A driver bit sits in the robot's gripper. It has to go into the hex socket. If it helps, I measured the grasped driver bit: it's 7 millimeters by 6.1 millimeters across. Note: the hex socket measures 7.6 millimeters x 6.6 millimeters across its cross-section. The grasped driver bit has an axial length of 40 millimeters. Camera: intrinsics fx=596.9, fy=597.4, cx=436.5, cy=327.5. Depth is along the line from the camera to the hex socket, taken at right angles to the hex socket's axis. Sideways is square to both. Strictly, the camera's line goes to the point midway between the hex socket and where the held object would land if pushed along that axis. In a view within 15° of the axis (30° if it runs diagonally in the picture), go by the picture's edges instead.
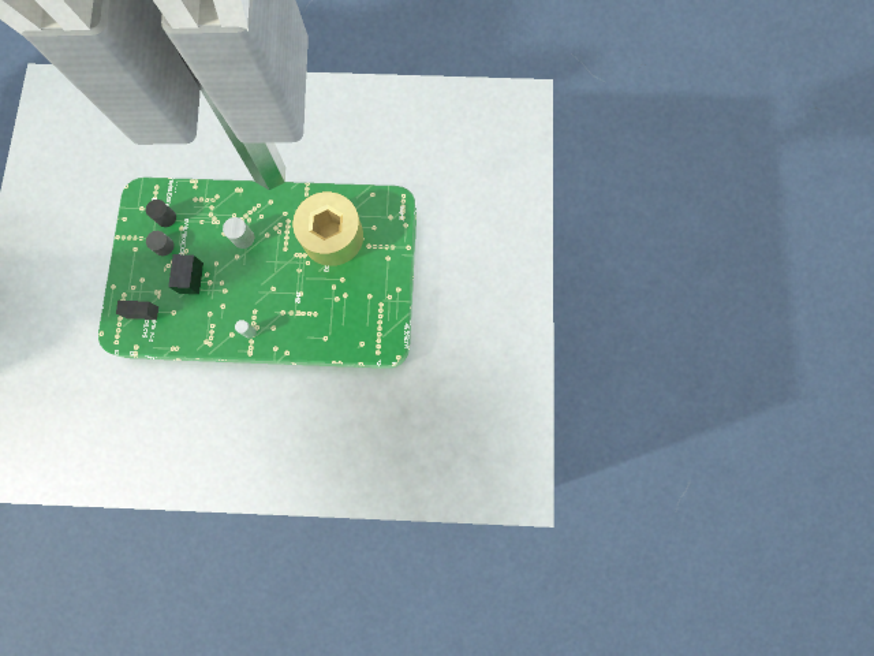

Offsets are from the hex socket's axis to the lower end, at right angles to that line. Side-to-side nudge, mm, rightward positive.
5.6 mm

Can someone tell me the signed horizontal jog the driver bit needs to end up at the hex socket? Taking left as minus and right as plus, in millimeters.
+5.6 mm

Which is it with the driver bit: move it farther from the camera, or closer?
Move it closer to the camera, 4.7 mm.

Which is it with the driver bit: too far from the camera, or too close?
Too far from the camera, 4.7 mm.

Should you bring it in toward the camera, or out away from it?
In toward the camera
